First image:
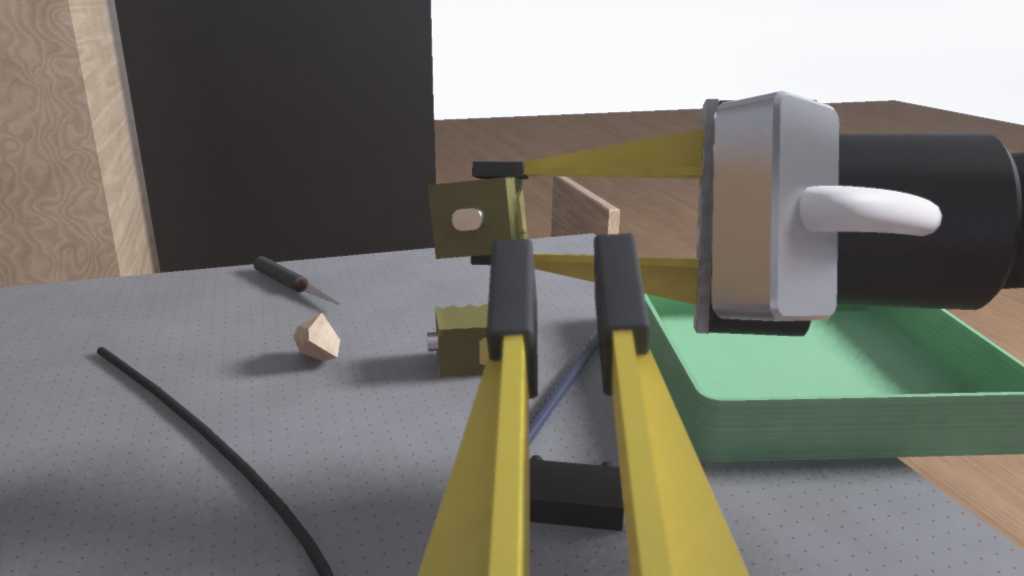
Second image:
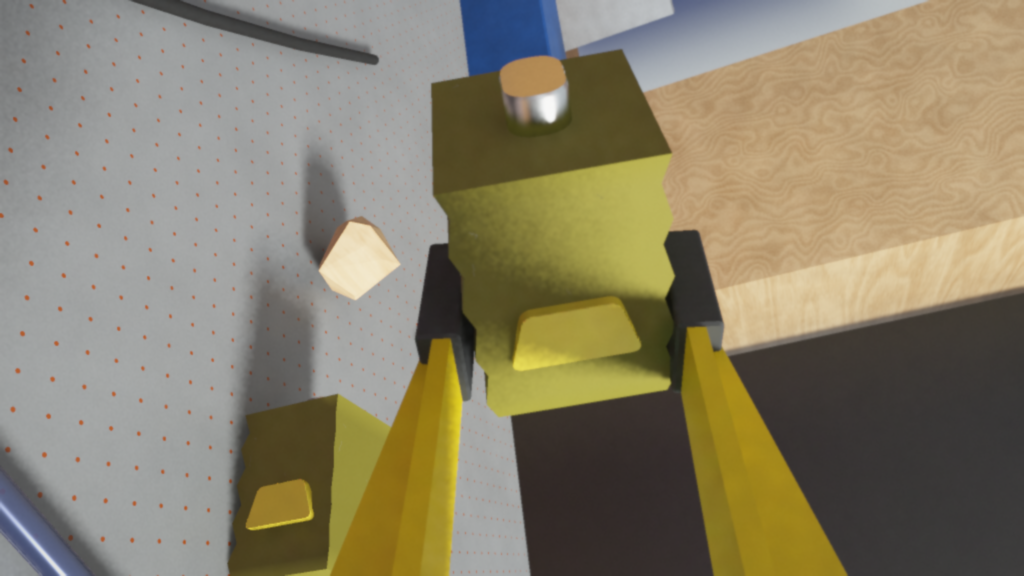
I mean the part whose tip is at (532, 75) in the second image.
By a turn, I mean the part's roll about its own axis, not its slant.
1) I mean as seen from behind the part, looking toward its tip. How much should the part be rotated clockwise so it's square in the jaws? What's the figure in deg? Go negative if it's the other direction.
-6
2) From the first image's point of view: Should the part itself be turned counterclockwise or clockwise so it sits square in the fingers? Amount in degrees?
6° clockwise
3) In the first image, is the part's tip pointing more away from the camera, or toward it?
toward
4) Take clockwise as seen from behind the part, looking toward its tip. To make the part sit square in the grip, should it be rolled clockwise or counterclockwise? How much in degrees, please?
6° counterclockwise
